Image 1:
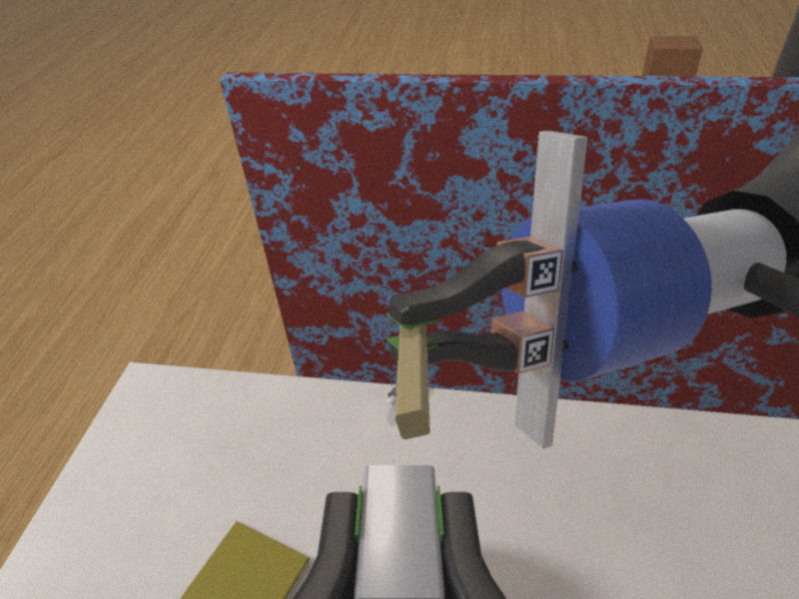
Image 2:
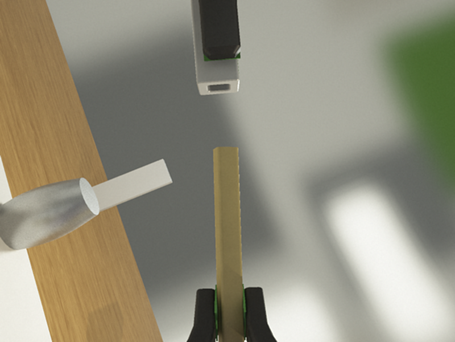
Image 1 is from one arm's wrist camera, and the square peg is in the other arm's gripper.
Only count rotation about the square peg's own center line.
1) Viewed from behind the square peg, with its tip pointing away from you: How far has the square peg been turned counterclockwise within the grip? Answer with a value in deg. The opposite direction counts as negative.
-16
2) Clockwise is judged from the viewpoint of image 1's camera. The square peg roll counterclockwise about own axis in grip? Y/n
Yes
